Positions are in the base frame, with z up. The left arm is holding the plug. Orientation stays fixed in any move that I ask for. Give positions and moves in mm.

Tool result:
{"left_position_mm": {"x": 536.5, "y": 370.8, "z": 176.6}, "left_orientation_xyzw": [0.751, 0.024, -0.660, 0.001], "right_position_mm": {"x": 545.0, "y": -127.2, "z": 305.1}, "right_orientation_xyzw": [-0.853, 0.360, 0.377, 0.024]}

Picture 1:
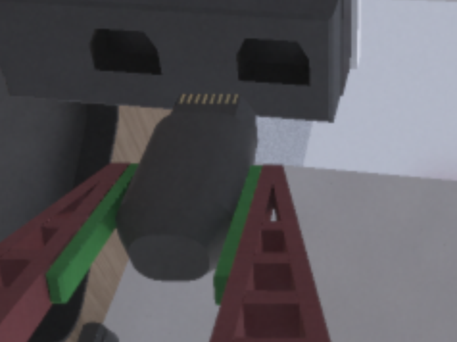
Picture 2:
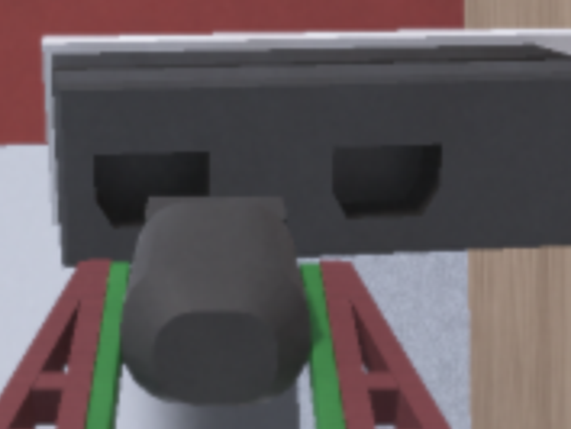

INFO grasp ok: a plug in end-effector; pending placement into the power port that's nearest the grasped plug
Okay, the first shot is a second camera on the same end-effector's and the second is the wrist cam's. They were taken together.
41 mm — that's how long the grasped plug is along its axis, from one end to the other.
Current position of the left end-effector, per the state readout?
{"x": 536.5, "y": 370.8, "z": 176.6}
